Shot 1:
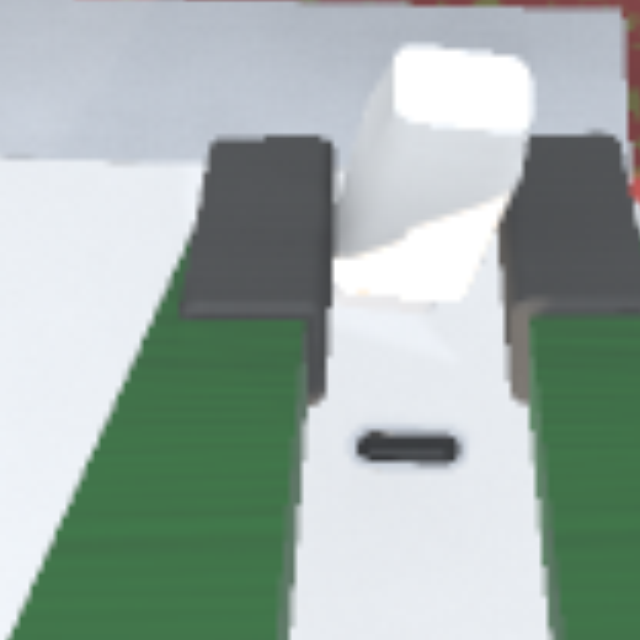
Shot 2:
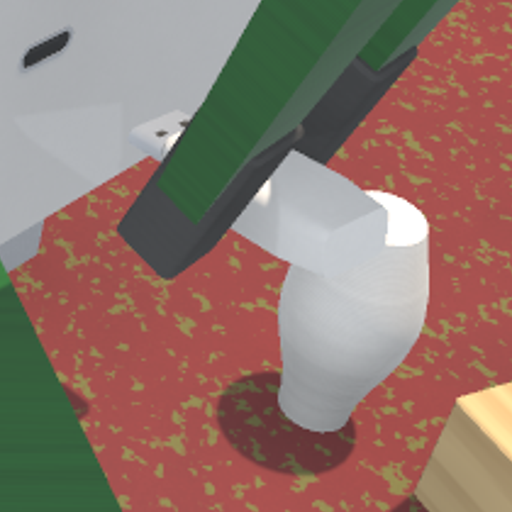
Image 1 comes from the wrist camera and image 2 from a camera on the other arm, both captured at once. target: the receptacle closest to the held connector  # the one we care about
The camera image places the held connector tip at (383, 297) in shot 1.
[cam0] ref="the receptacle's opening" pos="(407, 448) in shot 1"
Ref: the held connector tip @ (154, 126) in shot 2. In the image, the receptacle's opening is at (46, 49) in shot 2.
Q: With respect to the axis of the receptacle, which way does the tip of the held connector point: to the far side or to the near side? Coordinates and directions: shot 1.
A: Far side

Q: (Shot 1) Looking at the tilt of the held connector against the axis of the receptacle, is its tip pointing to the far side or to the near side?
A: Far side
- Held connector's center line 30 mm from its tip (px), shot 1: (460, 95)

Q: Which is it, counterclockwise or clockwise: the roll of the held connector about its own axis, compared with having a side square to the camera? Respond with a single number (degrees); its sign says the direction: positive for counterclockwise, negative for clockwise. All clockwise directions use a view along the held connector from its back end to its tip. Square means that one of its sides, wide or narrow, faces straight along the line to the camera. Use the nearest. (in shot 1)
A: +17
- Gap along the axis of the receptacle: 16 mm
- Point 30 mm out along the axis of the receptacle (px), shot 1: (404, 211)
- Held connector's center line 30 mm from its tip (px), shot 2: (349, 239)
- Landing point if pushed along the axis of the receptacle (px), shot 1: (386, 416)

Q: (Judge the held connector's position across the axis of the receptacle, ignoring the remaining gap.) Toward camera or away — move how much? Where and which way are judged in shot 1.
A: 3 mm toward the camera.

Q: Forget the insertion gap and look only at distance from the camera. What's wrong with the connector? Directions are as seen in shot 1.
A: Too far from the camera.
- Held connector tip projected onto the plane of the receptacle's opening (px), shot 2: (52, 64)

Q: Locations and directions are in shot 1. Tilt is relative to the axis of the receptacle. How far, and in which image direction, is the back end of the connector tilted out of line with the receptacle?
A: 11° to the right
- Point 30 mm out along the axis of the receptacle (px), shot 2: (246, 172)

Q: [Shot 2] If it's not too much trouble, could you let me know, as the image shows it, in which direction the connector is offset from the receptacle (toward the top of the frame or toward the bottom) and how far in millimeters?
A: Toward the bottom of the frame, 1 mm

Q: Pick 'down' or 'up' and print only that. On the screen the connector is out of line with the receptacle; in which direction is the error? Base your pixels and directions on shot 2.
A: down

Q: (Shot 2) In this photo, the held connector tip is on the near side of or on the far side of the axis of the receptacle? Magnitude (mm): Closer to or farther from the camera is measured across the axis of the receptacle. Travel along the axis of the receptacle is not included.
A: Far side, 3 mm

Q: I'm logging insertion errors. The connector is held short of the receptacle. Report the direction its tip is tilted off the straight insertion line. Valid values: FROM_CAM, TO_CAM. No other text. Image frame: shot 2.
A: FROM_CAM
